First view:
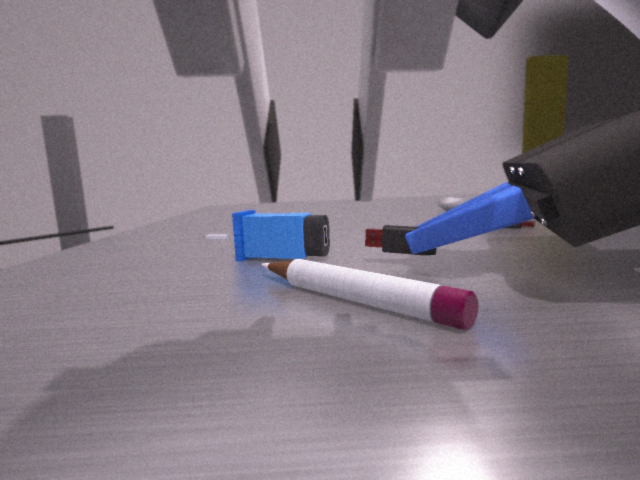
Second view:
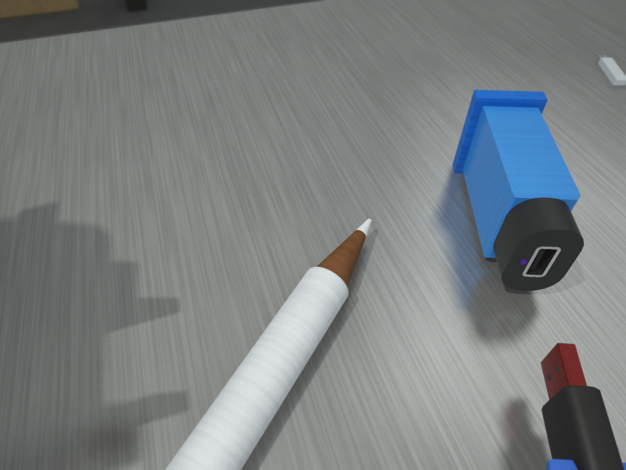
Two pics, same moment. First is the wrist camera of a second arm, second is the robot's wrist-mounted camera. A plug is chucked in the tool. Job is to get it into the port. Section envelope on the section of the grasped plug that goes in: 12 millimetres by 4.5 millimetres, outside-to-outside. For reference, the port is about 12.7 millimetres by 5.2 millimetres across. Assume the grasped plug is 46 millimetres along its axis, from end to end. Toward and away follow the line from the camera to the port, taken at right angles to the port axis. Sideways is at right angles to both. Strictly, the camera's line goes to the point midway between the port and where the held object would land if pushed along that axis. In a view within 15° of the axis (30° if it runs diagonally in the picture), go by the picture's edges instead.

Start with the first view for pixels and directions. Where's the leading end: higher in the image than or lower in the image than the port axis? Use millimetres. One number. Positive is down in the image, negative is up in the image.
0.9
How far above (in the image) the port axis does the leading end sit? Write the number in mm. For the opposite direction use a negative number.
-0.9
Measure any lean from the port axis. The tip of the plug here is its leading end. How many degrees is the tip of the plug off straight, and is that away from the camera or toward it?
1.5°, away from the camera
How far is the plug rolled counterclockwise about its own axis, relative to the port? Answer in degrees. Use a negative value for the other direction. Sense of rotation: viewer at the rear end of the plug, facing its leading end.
1.1
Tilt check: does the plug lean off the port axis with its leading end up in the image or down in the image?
up
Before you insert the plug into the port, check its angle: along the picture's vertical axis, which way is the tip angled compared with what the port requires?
Up
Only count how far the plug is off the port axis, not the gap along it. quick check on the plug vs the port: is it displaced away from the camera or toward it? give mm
toward the camera, 3.9 mm
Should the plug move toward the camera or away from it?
away
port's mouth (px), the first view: (325, 235)
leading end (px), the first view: (366, 237)
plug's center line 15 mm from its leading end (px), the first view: (387, 238)
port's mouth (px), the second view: (541, 262)
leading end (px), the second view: (556, 353)
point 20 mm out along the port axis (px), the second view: (560, 318)
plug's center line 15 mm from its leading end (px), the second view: (571, 410)
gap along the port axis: 30.5 mm
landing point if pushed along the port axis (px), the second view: (527, 262)
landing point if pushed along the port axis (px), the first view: (323, 236)
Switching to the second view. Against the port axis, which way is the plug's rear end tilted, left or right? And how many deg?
3.2° left
